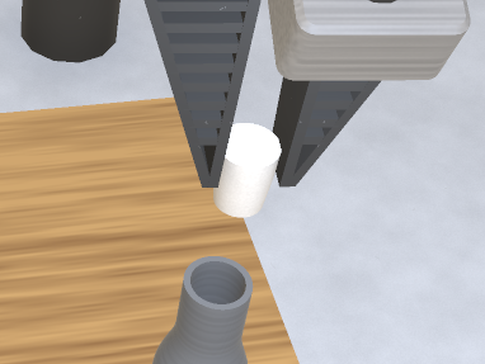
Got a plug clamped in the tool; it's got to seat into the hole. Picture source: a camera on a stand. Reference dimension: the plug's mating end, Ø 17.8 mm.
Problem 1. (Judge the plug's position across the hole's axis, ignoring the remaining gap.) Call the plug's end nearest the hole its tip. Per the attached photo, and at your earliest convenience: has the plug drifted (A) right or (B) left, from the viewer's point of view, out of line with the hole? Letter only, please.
A

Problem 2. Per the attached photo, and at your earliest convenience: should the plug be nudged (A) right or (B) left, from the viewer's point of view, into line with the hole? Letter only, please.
B
